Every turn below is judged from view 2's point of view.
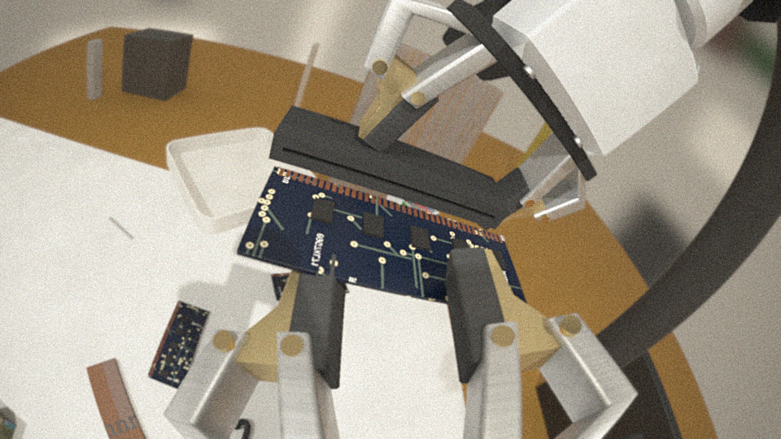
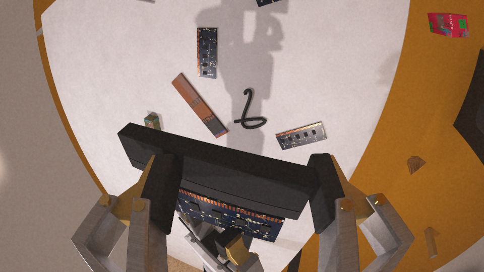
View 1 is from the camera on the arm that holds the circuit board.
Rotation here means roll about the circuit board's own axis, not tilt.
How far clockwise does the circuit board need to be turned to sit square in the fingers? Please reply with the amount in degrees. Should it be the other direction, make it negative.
+25.0
